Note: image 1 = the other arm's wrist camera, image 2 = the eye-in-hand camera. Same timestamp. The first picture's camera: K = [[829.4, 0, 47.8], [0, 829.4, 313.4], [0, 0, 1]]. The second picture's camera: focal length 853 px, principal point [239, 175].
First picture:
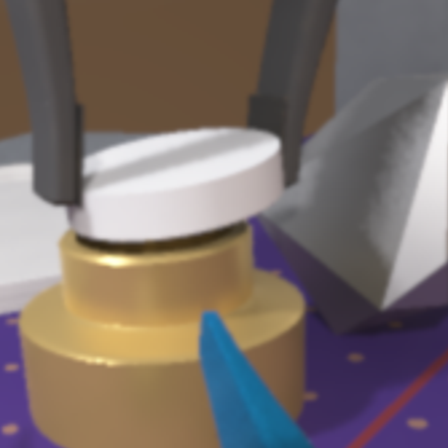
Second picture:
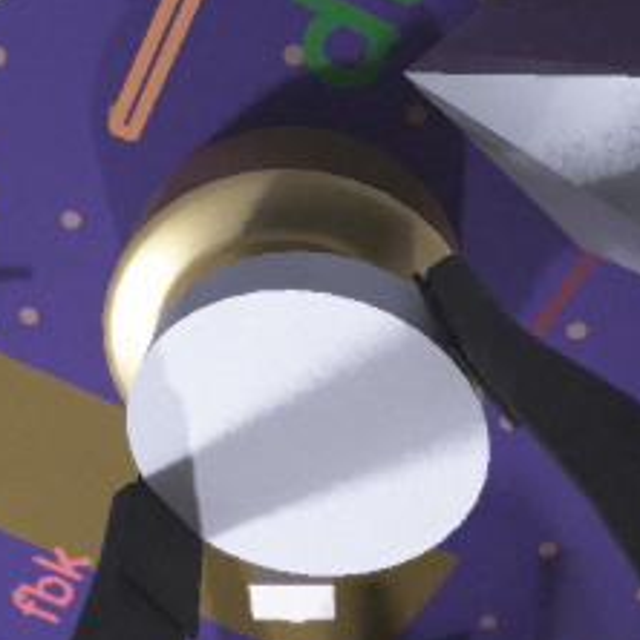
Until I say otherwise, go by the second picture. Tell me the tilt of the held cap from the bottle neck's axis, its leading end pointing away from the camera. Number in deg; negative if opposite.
-4
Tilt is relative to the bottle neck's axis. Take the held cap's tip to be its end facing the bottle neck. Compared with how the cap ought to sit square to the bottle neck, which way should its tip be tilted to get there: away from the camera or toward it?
Away from the camera
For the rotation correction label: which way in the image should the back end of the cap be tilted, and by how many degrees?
Right, 4°
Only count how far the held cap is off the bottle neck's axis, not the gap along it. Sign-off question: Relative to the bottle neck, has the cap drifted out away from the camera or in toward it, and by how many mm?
In toward the camera, 7 mm
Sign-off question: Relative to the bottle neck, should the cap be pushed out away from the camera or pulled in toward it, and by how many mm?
Out away from the camera, 7 mm
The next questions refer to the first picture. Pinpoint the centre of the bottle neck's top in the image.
[153, 230]
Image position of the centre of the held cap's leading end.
[173, 202]
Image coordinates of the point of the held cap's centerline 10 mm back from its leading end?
[167, 167]
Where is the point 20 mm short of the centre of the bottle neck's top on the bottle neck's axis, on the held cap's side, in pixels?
[148, 157]
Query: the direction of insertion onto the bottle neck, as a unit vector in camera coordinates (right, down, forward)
[0.11, 0.93, 0.35]
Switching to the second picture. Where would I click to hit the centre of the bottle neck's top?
[283, 408]
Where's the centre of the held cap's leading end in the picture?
[308, 396]
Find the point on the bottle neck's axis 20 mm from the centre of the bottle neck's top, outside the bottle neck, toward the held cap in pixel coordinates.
[277, 482]
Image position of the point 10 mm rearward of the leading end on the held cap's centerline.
[302, 435]
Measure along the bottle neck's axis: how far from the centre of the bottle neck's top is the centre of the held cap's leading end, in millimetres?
6 mm
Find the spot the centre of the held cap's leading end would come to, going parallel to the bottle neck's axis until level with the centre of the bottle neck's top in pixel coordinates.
[309, 377]
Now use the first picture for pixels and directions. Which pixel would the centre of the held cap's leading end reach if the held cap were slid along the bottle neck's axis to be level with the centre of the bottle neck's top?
[174, 222]
